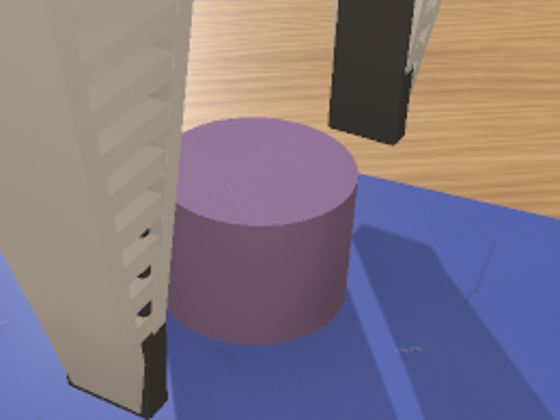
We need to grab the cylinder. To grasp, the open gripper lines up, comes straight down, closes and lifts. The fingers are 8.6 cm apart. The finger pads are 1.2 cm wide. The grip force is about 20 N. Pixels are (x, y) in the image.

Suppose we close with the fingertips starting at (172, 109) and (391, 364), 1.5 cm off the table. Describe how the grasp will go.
It's held firmly, and lifts cleanly.
